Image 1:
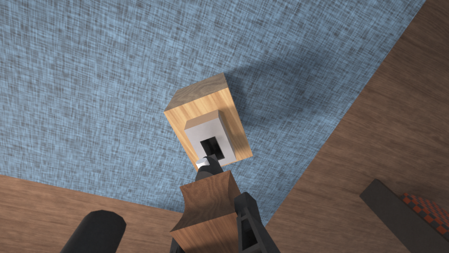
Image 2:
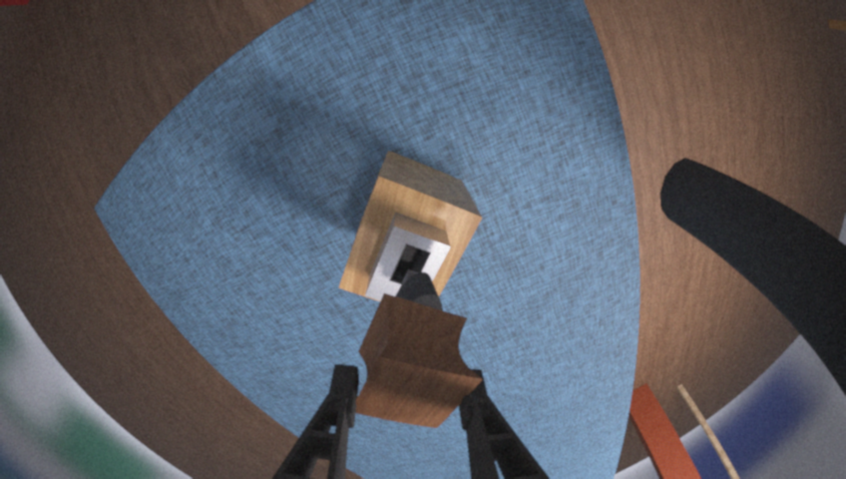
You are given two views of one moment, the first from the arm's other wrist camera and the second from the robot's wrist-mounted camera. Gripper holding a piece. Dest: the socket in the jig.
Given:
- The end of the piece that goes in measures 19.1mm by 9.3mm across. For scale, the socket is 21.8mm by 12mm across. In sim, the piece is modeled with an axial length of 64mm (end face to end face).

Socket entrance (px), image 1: x=212, y=150
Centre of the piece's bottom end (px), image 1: x=214, y=160
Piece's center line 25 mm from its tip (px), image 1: x=214, y=183
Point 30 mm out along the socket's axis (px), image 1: x=213, y=174
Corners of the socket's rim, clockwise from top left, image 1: x=200, y=141, x=214, y=137, x=224, y=157, x=211, y=162
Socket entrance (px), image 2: x=409, y=267
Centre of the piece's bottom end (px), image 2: x=409, y=280
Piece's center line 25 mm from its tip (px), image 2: x=409, y=316
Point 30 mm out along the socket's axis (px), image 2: x=410, y=305
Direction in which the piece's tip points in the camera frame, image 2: [-0.06, -0.44, 0.90]
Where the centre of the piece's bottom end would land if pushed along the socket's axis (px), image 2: x=409, y=265
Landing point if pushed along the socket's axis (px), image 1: x=213, y=150
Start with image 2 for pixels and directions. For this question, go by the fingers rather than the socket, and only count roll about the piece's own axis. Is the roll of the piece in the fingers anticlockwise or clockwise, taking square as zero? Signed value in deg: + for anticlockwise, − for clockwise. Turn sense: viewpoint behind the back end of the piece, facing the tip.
-17.7
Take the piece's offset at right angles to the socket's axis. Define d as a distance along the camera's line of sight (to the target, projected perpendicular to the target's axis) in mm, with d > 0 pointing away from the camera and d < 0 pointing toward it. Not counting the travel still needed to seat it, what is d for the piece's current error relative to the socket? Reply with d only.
-1.1
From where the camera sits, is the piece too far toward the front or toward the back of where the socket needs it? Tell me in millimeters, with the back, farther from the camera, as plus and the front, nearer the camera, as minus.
-1.1 mm
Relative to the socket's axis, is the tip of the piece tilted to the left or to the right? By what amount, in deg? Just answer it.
0.4 degrees left
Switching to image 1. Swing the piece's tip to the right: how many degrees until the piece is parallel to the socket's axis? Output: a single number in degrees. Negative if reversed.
-0.4
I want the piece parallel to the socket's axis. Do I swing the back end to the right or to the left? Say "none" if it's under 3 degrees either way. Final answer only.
none
